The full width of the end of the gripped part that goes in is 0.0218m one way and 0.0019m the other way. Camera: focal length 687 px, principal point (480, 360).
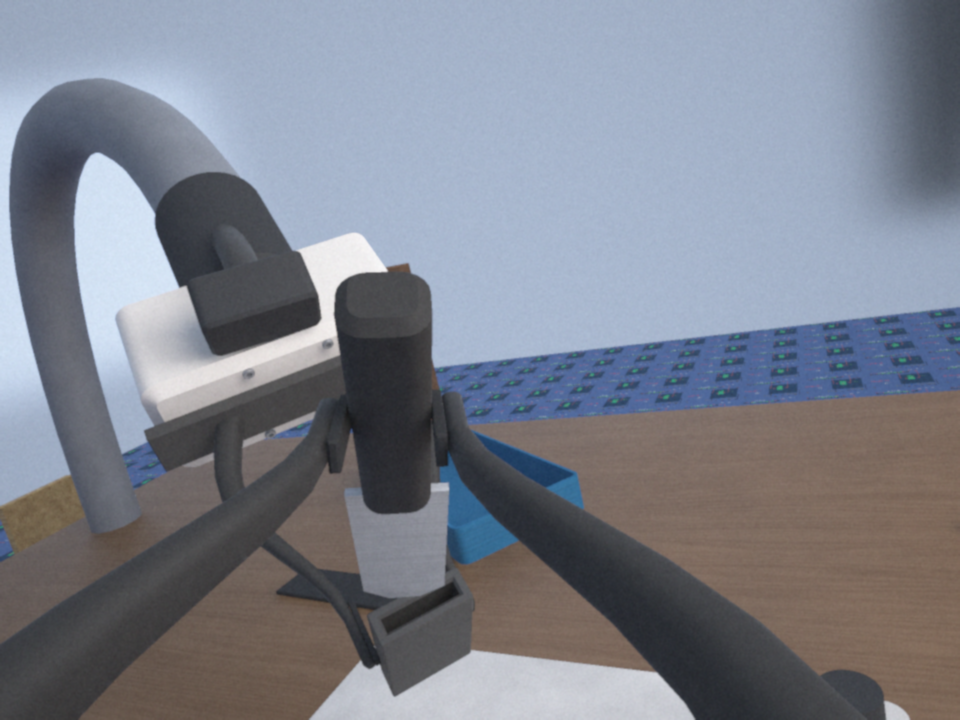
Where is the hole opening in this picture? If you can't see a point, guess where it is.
(420, 605)
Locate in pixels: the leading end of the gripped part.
(404, 595)
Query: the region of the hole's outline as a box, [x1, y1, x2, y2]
[380, 579, 459, 632]
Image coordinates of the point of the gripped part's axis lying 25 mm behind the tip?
(402, 560)
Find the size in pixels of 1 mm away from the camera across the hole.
3.2
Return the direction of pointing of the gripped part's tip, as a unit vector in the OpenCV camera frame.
[-0.06, 0.62, 0.78]
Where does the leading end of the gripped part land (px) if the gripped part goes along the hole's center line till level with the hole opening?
(408, 617)
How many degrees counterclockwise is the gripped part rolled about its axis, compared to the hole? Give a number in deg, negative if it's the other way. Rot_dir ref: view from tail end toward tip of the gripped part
-24.3
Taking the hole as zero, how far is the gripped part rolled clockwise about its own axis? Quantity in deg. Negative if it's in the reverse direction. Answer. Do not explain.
24.3
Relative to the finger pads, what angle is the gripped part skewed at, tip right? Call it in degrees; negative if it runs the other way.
-1.1
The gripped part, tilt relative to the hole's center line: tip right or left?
Left
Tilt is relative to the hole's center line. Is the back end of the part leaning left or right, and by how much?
Right, 1.5°
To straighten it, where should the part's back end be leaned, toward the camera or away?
It should be leaned away from the camera.
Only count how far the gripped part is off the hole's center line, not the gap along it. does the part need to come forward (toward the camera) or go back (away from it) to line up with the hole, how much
back, 3.0 mm
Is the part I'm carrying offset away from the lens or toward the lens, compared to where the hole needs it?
It's offset toward the lens.
